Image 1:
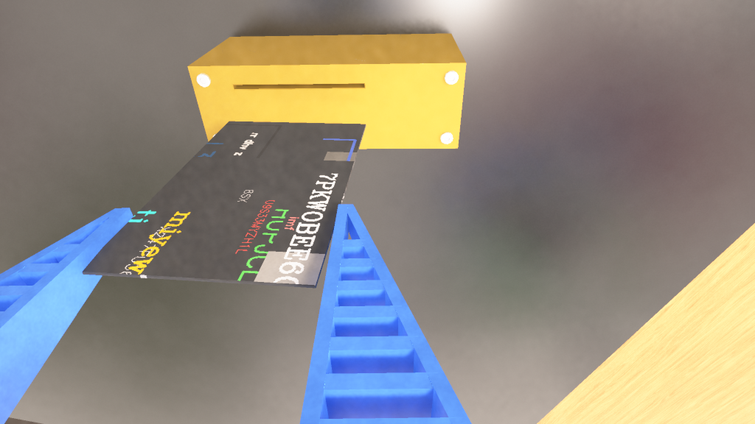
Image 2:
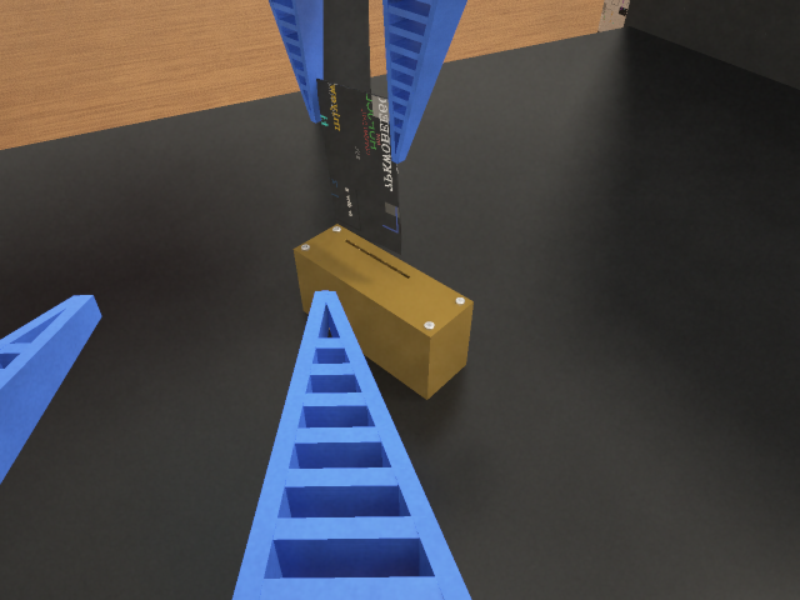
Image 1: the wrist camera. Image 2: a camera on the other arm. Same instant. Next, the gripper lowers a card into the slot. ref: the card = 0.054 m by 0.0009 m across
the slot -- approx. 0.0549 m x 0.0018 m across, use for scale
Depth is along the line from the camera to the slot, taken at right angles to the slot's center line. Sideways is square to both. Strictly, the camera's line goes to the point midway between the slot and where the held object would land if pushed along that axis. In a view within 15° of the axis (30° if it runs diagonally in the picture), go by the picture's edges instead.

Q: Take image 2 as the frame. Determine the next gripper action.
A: Tilt the card's back end 3 degrees to the right and 3 degrees nearer to the camera, pivoting on its tip. Shift the card 4.2 mm to the right and 6.9 mm further from the camera. Then slide it straight in.

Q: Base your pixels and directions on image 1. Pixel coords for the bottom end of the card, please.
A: (296, 123)

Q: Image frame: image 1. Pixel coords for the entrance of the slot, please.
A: (298, 86)

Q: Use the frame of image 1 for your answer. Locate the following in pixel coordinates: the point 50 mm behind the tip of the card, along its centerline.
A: (251, 192)

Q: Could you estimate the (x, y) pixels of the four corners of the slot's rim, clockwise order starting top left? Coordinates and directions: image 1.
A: (234, 85), (362, 83), (363, 88), (235, 89)

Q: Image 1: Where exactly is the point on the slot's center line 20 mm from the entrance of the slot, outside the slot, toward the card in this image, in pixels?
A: (288, 103)

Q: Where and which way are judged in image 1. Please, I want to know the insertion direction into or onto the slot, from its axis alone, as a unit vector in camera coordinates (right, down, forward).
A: [0.03, -0.57, 0.82]

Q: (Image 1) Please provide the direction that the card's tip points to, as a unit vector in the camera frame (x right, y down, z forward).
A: [0.10, -0.57, 0.81]

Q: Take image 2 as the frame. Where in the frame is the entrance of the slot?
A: (375, 257)

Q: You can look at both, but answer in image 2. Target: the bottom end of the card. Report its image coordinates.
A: (367, 238)

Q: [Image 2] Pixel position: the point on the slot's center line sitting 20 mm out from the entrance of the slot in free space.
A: (374, 231)

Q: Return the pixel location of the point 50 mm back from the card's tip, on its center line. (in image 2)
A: (359, 158)

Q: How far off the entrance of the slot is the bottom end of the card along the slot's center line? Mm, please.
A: 20.0 mm

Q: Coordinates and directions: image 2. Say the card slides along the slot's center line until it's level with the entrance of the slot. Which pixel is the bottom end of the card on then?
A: (369, 265)

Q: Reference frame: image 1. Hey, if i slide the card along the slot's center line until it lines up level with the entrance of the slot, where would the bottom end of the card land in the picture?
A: (305, 104)

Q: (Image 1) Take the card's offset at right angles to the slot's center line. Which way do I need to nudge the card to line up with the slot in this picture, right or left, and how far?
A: Left, 6.1 mm

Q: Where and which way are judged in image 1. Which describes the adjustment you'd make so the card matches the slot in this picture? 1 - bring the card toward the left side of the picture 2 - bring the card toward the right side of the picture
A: 1

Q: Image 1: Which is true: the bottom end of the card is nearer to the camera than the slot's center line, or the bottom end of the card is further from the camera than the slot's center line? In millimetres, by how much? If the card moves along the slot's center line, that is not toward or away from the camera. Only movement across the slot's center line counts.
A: Further, 5.4 mm

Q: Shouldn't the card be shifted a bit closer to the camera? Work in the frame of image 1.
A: Yes
